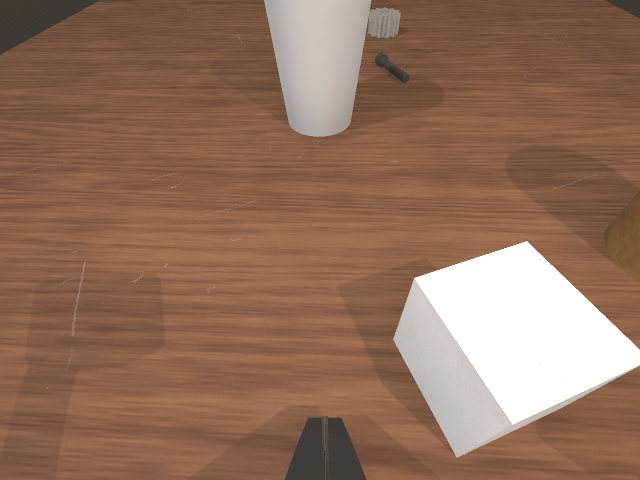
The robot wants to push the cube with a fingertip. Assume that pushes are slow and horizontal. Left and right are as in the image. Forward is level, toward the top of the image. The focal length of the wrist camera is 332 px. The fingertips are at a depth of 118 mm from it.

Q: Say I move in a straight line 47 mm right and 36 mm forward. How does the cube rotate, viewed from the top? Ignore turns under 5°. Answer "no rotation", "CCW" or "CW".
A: CW

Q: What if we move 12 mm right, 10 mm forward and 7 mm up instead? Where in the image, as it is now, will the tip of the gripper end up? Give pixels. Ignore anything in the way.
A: (358, 388)
